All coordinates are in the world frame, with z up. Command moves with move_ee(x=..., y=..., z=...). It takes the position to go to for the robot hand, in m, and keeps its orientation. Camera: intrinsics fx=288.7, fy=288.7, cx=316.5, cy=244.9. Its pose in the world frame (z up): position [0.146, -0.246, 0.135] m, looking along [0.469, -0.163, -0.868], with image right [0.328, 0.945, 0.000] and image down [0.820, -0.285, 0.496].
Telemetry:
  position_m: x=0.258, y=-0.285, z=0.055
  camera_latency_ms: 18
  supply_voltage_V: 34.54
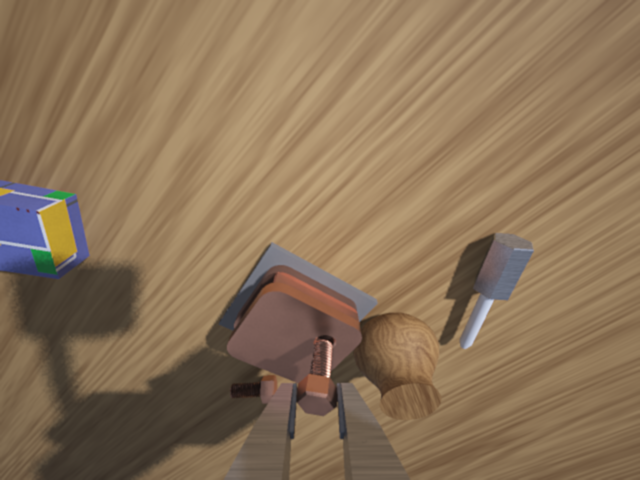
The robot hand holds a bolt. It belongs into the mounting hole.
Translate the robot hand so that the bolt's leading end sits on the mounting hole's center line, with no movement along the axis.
move_ee(x=0.262, y=-0.286, z=0.055)

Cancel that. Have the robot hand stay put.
move_ee(x=0.258, y=-0.285, z=0.055)
